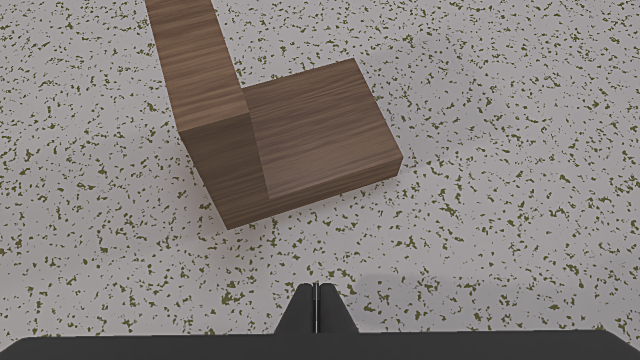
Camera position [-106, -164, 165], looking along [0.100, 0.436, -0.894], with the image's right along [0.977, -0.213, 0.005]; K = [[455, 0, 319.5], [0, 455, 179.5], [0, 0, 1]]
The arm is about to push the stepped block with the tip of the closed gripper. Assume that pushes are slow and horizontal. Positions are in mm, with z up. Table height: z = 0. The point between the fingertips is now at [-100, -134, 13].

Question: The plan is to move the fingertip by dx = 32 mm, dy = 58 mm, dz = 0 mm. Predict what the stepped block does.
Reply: It slides, and turns counterclockwise by about 25° (seen from above).

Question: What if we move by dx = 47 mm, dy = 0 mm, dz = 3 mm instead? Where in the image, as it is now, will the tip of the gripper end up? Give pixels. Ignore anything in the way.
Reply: [454, 270]
